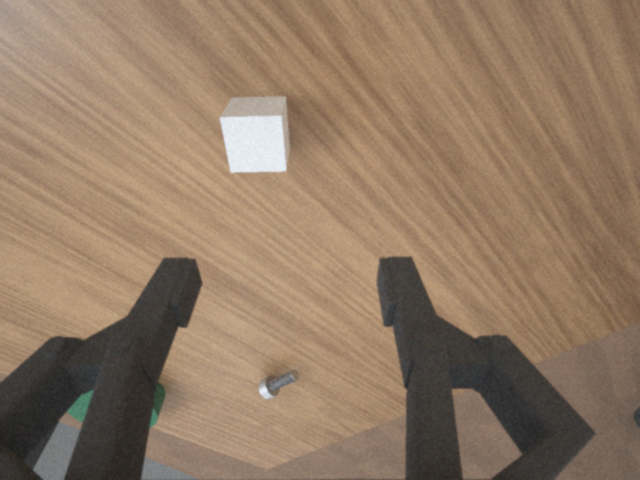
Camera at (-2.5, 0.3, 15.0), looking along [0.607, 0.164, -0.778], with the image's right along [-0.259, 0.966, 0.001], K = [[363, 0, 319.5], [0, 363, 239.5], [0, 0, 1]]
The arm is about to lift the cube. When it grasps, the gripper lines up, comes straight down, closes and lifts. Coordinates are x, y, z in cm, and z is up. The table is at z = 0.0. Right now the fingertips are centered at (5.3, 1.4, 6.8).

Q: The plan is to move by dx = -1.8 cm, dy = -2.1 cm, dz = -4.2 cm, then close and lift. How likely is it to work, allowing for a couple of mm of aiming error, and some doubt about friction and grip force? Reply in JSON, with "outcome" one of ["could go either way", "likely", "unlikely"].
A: {"outcome": "unlikely"}

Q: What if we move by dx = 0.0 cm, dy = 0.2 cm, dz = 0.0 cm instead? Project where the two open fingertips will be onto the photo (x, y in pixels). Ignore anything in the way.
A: (207, 271) and (384, 271)

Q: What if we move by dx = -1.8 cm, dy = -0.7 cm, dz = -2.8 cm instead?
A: (201, 170) and (366, 169)

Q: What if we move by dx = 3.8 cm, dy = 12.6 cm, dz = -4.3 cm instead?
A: (463, 310) and (568, 310)

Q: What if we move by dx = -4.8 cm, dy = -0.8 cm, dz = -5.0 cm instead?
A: (222, 59) and (388, 58)

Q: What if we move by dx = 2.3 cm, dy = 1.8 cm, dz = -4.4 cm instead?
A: (262, 245) and (384, 244)

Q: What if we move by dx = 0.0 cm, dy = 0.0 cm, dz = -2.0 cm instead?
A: (214, 231) and (370, 230)

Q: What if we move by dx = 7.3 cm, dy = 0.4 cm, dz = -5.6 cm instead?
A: (225, 292) and (324, 292)
